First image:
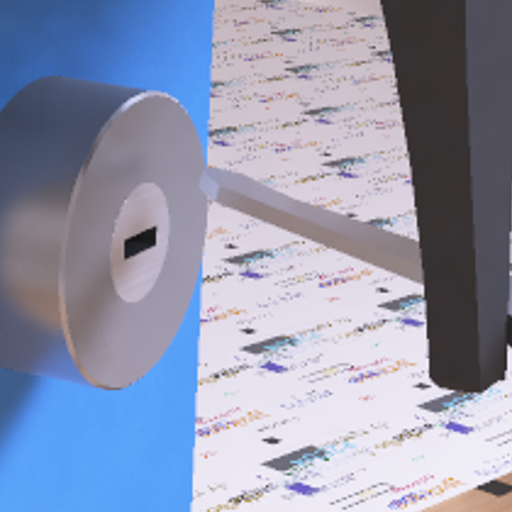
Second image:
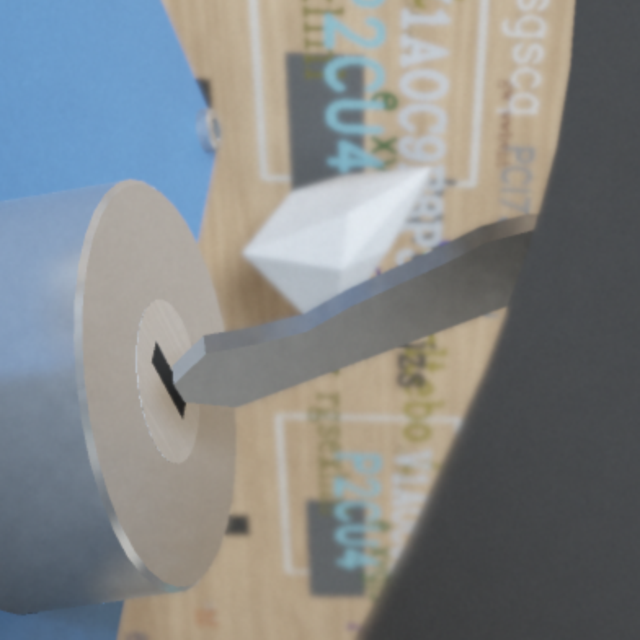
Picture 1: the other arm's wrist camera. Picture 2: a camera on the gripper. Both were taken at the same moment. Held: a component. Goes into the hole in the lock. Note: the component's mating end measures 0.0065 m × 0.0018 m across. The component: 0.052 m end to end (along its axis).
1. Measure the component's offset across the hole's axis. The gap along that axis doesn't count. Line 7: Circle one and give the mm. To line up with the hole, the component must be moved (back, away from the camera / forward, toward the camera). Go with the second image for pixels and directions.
Back, away from the camera, 9 mm
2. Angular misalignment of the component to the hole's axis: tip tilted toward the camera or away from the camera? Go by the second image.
Toward
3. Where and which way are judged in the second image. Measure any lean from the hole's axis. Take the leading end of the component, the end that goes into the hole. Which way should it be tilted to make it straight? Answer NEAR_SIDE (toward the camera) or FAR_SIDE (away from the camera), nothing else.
FAR_SIDE
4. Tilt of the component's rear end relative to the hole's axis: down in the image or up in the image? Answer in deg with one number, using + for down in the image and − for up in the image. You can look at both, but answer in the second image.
-12
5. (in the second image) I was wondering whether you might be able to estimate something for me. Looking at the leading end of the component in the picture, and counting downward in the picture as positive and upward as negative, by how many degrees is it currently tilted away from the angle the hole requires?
+12°
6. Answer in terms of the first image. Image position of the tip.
[204, 176]
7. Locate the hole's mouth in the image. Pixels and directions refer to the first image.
[140, 242]
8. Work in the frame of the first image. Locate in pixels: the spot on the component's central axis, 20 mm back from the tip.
[378, 246]
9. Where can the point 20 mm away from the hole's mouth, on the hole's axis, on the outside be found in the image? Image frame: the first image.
[316, 275]
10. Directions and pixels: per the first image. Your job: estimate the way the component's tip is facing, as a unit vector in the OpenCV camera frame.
[-0.88, -0.37, 0.28]
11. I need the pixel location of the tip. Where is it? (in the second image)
[178, 384]
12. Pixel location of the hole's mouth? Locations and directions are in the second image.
[169, 380]
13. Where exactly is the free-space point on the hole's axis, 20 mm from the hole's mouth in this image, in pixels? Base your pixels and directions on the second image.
[425, 341]
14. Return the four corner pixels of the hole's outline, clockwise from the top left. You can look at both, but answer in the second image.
[155, 340], [186, 398], [182, 420], [150, 362]
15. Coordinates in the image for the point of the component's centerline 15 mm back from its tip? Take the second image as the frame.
[381, 308]
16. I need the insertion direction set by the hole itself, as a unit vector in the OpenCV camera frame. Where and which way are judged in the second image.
[-0.98, 0.16, 0.10]
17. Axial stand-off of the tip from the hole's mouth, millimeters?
4 mm
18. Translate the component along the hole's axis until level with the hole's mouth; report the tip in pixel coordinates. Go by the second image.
[124, 392]
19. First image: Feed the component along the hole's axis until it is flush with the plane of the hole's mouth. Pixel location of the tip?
[170, 171]
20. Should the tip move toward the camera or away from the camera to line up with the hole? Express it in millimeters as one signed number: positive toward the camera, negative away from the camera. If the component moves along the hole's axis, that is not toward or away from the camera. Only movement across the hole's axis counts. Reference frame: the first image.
4
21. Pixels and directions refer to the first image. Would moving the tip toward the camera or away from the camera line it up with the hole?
Toward
